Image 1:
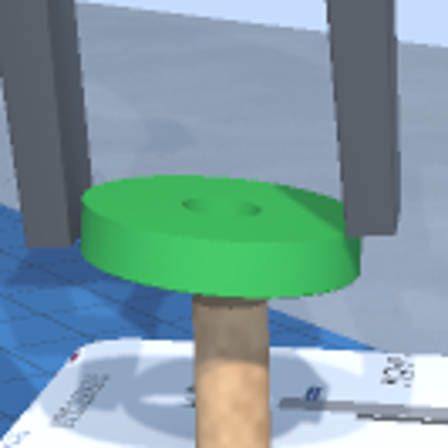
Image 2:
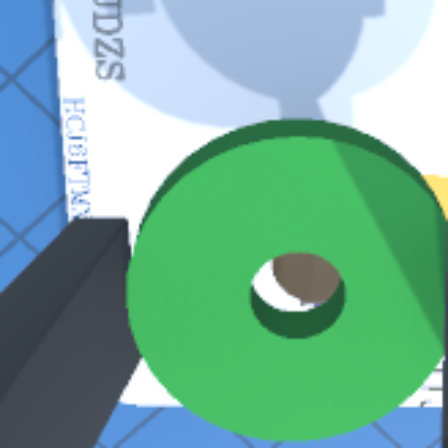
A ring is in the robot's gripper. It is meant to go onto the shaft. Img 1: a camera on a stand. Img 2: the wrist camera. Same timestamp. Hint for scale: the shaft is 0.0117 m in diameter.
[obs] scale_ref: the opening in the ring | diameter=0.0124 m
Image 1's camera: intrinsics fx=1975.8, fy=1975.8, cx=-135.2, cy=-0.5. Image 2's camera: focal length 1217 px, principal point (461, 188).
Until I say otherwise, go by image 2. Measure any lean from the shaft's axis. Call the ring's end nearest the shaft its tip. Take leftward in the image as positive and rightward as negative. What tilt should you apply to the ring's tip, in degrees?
-5°

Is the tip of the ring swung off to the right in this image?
No.

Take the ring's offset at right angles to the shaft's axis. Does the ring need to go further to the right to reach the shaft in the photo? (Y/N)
Y

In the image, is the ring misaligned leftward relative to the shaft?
Yes

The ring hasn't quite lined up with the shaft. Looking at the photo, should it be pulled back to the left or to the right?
It should be pulled back to the right.

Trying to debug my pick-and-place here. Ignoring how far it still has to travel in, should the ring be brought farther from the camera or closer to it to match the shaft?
Farther
